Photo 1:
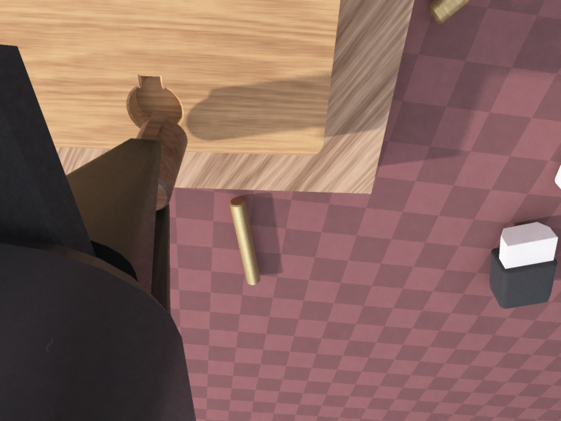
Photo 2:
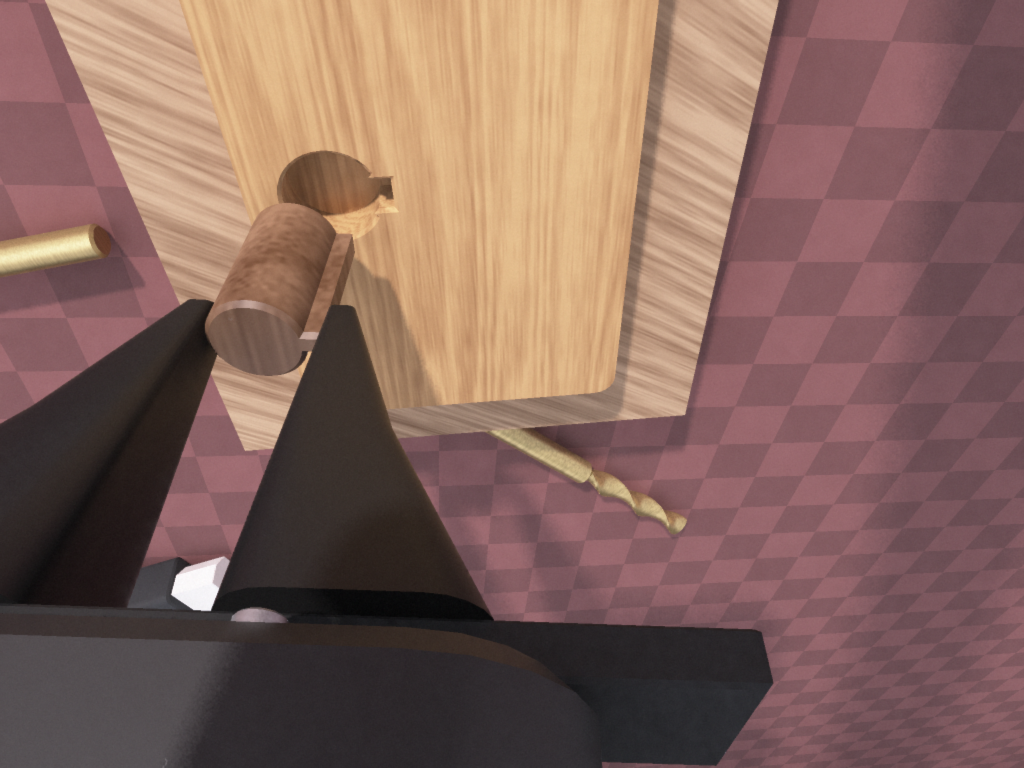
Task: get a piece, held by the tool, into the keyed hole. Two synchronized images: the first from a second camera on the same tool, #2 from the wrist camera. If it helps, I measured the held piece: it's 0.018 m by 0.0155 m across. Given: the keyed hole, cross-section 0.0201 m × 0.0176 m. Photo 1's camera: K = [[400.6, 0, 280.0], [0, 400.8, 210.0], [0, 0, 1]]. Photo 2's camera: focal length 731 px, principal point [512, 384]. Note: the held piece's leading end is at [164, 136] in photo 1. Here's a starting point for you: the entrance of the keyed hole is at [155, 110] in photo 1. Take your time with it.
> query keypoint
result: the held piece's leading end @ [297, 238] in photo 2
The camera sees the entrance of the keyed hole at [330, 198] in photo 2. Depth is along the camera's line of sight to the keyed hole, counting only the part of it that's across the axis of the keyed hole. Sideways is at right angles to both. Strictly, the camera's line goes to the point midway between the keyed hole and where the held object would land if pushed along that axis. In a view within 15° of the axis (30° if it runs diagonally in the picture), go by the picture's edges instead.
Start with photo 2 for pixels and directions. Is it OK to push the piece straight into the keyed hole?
No. Tilt the piece's tail end 6° right, pivoting on its tip. Twist it 3° counterclockwise, as seen from its tail end. Move the piece 4.5 mm right and 5.6 mm to the near side. Then guide it straight in.
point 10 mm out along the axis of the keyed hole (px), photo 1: [147, 123]
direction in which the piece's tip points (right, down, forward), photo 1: [0.02, -0.71, 0.71]
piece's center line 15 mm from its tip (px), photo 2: [277, 289]
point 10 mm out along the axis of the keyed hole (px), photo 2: [326, 229]
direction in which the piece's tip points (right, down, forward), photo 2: [0.02, -0.71, 0.71]
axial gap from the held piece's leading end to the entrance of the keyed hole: 6.6 mm
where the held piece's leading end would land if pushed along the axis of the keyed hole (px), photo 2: [301, 218]
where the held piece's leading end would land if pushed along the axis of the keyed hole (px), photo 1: [168, 127]
